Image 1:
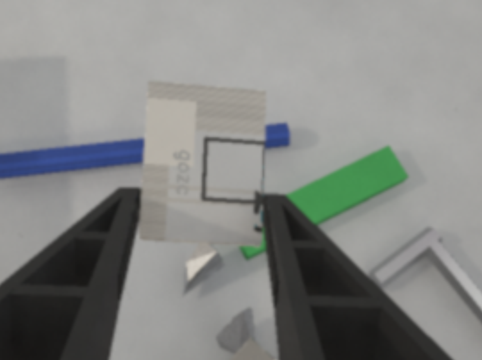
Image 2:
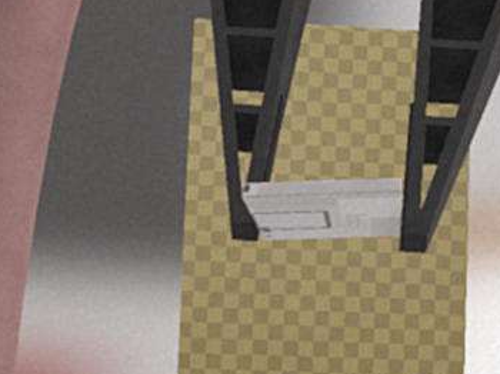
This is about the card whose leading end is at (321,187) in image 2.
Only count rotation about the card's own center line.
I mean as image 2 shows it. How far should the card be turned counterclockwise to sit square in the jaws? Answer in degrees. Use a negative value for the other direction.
-6
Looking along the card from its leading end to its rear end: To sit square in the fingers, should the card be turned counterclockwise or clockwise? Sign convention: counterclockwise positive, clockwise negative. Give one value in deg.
-6
